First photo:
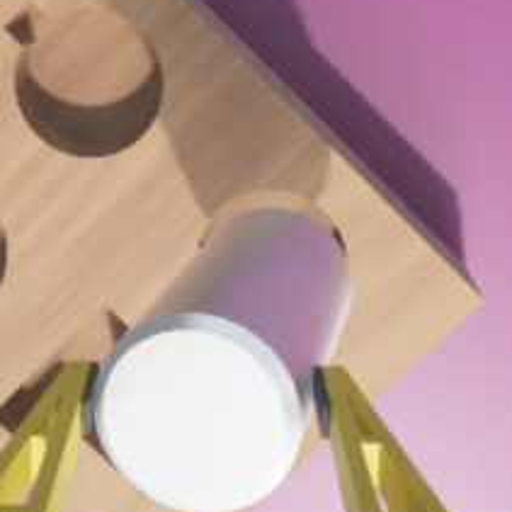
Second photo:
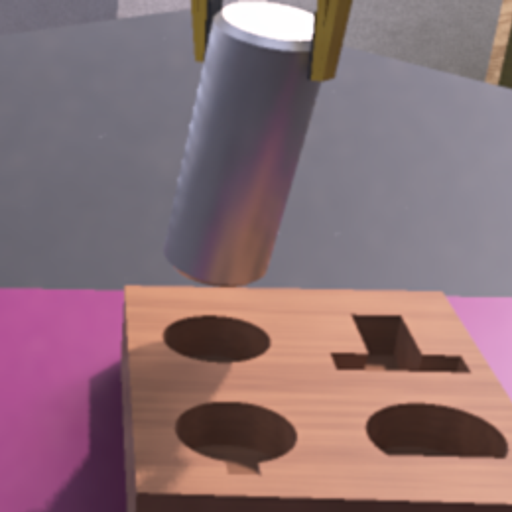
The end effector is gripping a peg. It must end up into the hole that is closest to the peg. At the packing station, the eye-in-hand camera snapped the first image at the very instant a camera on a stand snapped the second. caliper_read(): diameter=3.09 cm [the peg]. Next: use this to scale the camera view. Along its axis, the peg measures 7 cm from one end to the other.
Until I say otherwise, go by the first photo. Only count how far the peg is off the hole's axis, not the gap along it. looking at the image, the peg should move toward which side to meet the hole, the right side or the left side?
the left side

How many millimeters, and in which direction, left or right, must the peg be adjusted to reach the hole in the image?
0.9 mm, left

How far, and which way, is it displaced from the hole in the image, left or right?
0.9 mm right

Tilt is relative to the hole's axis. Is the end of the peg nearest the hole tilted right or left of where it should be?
right

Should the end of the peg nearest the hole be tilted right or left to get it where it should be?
left

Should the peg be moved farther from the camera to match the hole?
Yes

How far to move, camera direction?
3.7 mm away from the camera.
